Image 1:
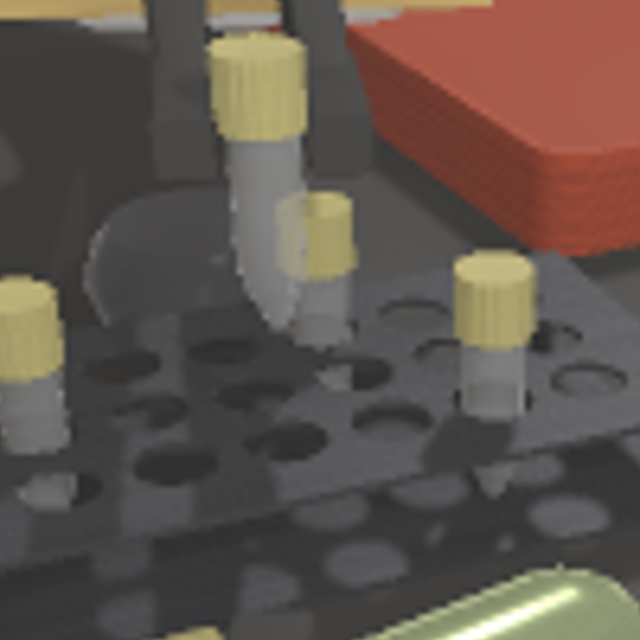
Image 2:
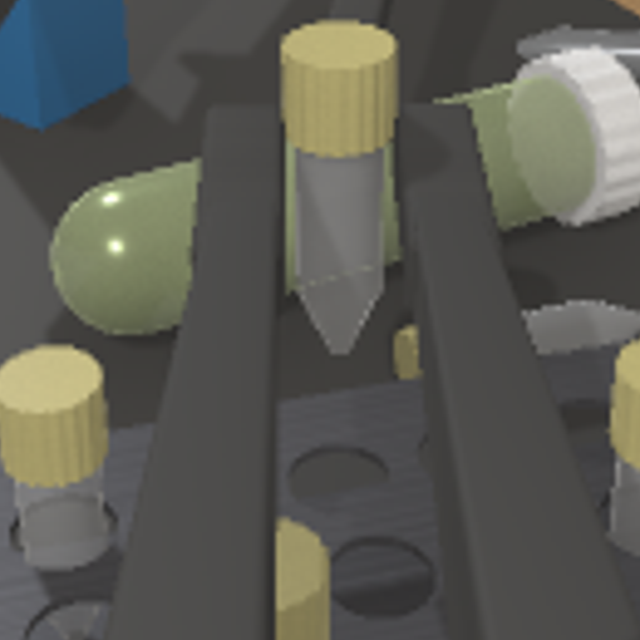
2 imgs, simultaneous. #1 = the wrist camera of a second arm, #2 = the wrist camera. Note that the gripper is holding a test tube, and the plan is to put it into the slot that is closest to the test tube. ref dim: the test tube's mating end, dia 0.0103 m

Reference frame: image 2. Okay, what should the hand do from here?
It's lined up and straight, so guide it straight in.
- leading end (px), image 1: (277, 326)
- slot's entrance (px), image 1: (286, 440)
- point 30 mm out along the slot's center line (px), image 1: (272, 264)
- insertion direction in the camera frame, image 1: [-0.02, 0.82, 0.58]
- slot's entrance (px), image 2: (338, 478)
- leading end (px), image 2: (338, 348)
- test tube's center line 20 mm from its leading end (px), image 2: (338, 211)
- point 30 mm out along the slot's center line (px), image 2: (338, 286)
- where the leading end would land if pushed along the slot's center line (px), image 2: (338, 474)
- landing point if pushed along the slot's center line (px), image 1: (286, 443)
